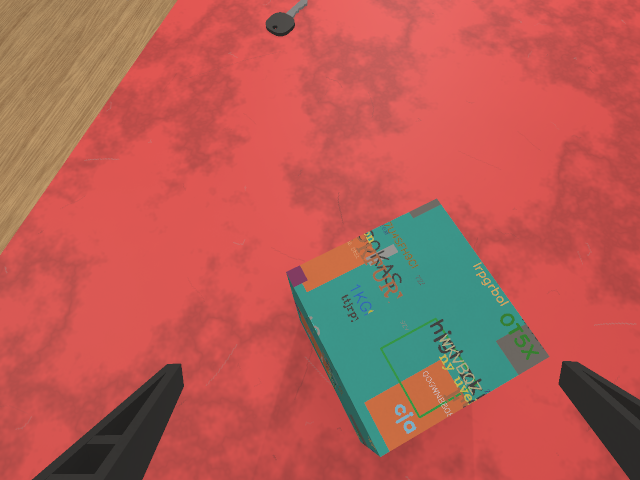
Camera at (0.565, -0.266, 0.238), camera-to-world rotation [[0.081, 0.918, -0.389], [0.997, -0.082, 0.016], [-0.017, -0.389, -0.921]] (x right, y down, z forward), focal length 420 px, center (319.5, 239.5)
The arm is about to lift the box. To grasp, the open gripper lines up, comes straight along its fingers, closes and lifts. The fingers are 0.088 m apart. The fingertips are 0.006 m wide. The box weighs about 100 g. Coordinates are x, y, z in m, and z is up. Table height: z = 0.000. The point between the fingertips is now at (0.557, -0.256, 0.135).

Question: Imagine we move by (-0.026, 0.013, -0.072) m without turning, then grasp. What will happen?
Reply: A finger hits the box on the way in.

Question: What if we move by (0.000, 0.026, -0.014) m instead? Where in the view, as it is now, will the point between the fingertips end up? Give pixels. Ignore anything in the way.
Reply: (462, 370)

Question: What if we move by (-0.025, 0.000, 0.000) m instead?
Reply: (355, 271)
